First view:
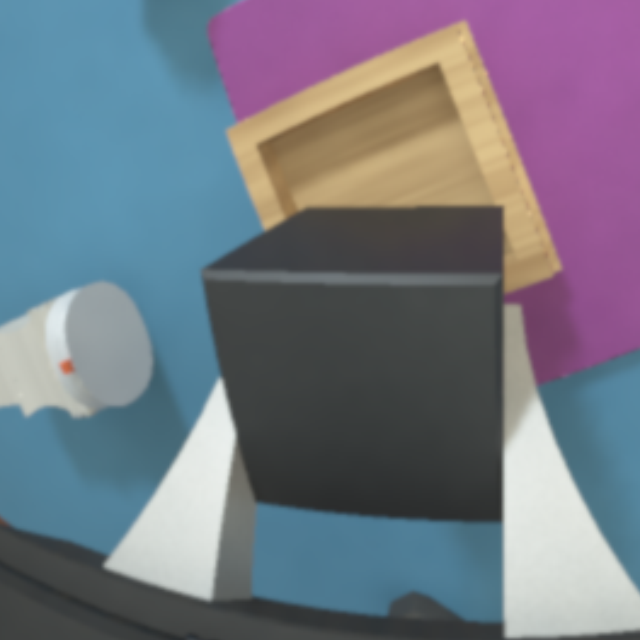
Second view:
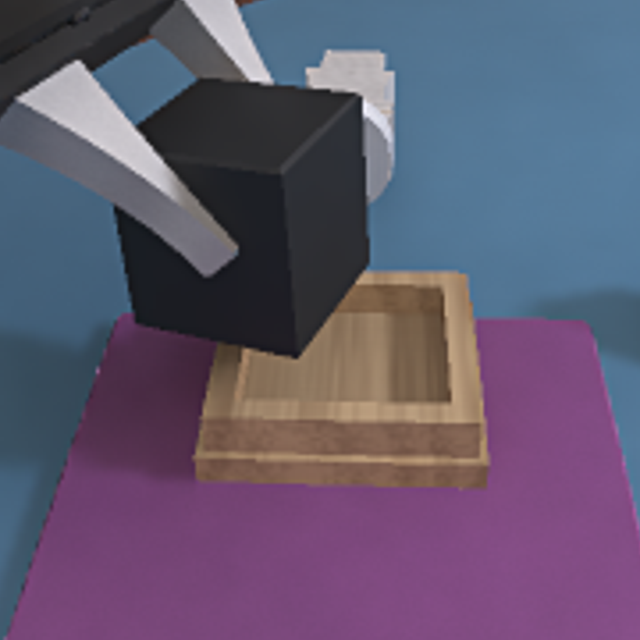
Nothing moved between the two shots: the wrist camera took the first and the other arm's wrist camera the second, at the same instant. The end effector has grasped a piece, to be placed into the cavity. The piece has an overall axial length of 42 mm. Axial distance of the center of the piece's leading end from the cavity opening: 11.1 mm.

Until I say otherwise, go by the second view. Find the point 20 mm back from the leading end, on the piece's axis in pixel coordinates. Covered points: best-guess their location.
(246, 214)
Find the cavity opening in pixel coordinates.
(346, 338)
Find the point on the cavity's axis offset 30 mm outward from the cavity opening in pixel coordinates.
(345, 219)
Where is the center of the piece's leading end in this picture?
(255, 295)
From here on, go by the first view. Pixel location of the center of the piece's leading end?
(407, 299)
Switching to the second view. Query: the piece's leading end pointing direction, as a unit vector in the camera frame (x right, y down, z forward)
[0.09, 0.81, 0.58]
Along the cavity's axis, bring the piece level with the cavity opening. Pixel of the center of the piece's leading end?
(258, 337)
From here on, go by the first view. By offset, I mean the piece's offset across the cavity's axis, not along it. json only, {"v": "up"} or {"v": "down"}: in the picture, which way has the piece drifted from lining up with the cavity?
{"v": "down"}
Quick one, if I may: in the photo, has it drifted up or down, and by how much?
Down, 18.1 mm
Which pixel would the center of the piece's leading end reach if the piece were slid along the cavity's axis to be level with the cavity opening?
(417, 283)
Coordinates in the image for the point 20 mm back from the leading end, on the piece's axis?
(387, 343)
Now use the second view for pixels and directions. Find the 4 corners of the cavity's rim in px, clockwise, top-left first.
(255, 282), (442, 285), (451, 404), (234, 399)
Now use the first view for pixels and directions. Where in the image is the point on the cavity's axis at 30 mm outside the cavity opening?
(336, 228)
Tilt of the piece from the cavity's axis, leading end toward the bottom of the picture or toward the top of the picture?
Up
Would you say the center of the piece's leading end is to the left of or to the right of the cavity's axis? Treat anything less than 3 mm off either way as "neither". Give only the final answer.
Right
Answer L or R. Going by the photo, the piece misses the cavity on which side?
R
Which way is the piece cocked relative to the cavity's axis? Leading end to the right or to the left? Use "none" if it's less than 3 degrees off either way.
none
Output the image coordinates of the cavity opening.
(380, 200)
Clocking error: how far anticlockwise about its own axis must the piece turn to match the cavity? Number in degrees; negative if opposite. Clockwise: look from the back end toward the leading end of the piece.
21
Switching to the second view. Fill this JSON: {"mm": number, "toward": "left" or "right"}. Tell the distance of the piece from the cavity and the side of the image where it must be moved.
{"mm": 19.5, "toward": "right"}
